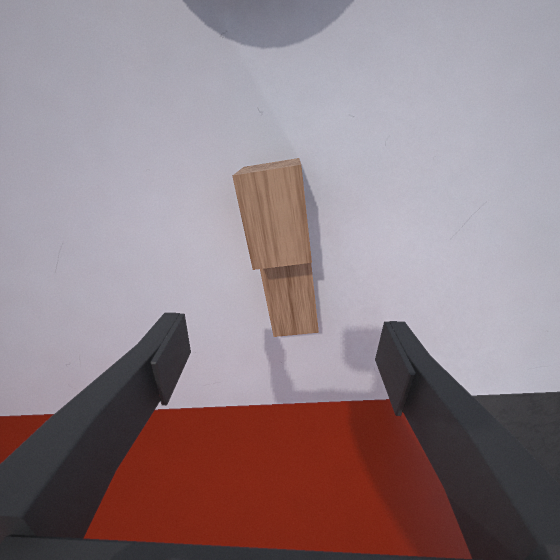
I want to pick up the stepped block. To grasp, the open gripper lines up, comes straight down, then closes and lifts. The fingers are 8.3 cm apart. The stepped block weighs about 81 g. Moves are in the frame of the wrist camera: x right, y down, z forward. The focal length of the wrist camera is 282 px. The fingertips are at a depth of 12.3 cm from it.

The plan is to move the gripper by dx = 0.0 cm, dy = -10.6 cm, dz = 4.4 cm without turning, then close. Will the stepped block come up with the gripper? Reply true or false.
false

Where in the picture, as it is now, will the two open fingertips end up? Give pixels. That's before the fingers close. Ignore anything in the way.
(211, 140) and (352, 144)

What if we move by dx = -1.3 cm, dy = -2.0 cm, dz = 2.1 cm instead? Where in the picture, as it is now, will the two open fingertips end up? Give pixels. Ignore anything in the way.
(176, 287) and (338, 292)

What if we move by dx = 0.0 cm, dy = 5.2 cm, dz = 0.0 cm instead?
(188, 450) and (378, 459)

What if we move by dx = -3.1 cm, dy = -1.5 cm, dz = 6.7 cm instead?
(174, 292) and (297, 297)
